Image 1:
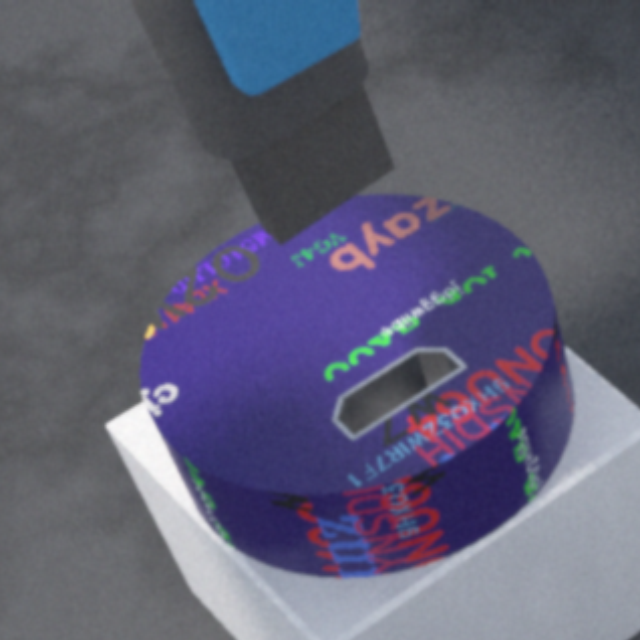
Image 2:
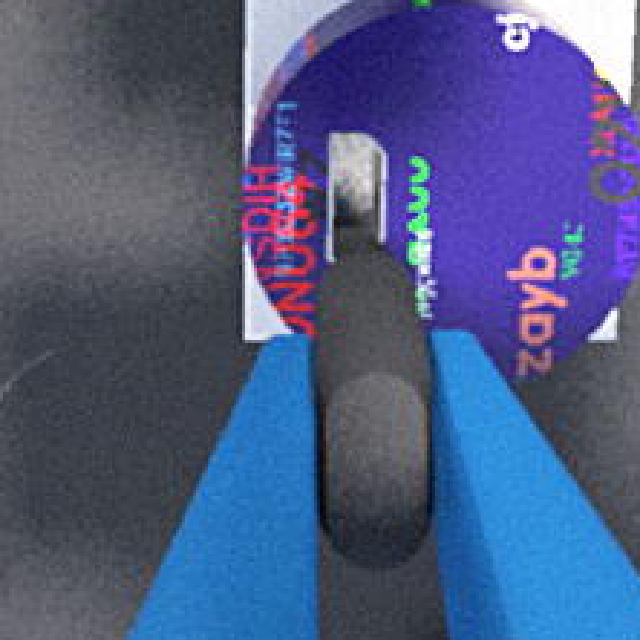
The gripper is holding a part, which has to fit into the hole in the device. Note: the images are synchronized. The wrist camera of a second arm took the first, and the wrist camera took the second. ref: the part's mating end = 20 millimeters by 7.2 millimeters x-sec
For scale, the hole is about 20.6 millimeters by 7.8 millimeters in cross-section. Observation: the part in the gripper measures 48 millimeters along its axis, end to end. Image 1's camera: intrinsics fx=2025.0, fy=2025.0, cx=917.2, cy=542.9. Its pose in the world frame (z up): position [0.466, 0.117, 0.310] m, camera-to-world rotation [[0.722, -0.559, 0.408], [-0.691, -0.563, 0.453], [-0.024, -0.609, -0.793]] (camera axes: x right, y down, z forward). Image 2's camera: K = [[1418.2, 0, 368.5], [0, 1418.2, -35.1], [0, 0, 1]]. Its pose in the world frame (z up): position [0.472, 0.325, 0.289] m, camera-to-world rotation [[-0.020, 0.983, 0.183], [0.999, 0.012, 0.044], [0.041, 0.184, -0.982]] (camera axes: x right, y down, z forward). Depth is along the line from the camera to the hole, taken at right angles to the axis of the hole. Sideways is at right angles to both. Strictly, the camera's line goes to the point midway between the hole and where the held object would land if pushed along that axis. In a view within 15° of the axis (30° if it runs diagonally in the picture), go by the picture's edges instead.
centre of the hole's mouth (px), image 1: (394, 387)
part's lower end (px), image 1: (324, 195)
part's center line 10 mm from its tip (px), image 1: (302, 144)
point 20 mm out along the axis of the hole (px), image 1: (364, 299)
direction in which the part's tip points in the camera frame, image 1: [0.06, 0.57, 0.82]
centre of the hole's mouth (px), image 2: (356, 197)
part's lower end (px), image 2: (362, 300)
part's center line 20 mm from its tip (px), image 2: (367, 361)
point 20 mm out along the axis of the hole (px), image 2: (361, 244)
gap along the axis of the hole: 41.9 mm
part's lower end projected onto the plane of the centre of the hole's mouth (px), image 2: (352, 192)
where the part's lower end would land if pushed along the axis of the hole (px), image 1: (392, 392)

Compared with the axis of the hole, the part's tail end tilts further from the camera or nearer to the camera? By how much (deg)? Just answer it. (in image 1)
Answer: 2° nearer

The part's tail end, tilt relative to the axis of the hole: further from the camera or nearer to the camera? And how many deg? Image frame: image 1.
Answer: 2° nearer

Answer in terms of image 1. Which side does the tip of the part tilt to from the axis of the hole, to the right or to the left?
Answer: right

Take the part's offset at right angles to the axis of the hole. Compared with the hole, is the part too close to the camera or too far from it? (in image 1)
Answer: Too close

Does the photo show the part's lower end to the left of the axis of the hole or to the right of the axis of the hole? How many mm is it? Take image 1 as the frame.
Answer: 0.5 mm left

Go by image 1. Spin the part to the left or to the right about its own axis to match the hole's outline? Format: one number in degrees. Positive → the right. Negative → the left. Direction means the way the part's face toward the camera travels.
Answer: -2

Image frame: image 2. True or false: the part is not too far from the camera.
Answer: True

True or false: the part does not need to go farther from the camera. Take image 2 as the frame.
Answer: False
